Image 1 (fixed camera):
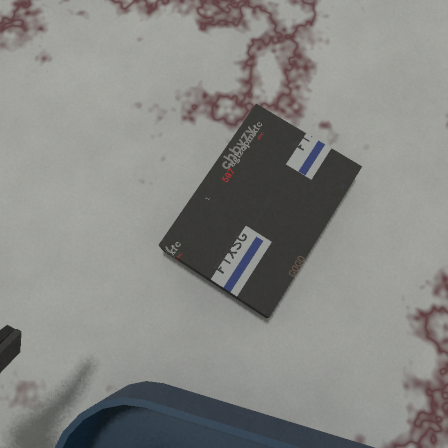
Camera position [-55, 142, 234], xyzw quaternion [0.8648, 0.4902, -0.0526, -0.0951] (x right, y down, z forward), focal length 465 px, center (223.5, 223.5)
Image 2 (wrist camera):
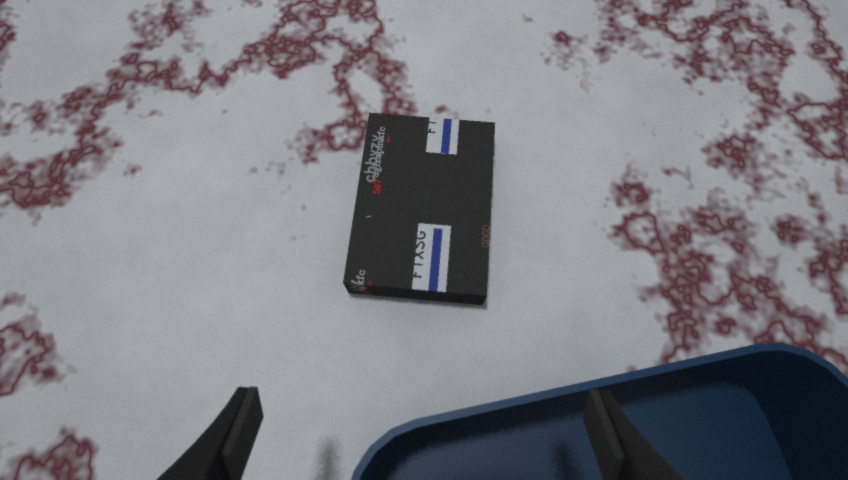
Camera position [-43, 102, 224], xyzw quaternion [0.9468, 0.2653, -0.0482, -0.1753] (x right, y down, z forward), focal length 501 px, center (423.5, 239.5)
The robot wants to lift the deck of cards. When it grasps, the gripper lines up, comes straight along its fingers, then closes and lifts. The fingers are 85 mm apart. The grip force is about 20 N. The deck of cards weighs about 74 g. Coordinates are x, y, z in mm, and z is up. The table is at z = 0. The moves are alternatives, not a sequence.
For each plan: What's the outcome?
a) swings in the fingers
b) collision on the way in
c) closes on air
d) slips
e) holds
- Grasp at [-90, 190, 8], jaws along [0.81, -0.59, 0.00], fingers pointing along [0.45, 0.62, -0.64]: b
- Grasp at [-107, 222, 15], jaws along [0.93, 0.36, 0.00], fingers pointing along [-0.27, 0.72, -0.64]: e
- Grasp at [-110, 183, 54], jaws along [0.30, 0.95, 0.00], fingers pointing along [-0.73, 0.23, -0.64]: c
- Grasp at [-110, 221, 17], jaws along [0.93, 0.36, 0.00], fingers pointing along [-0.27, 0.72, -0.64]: e
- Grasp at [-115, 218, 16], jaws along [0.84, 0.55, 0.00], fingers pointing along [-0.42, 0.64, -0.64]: e
